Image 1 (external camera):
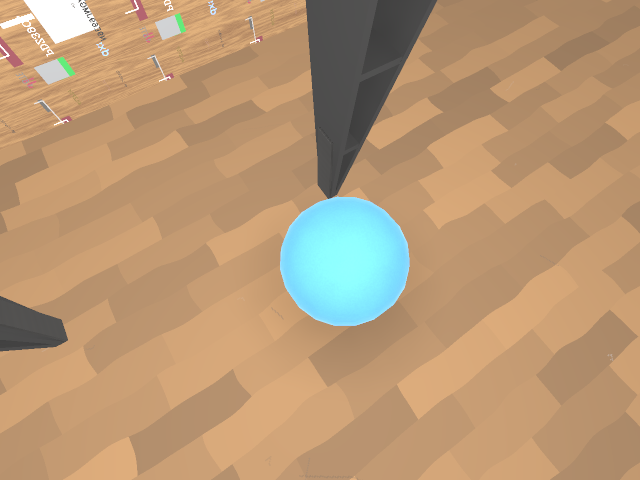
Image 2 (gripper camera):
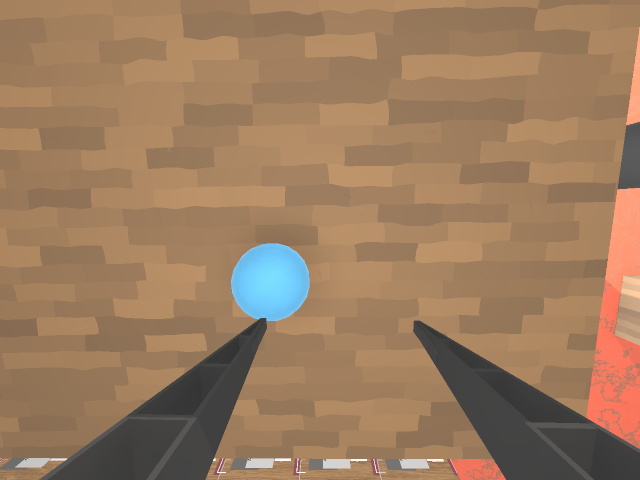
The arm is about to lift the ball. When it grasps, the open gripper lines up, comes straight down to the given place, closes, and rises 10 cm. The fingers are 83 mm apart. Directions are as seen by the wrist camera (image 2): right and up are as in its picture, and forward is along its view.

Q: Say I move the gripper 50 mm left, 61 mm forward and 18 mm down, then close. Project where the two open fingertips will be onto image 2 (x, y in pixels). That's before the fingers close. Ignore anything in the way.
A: (222, 319) and (323, 320)

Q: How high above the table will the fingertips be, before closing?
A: 43 mm

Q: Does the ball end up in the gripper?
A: No.
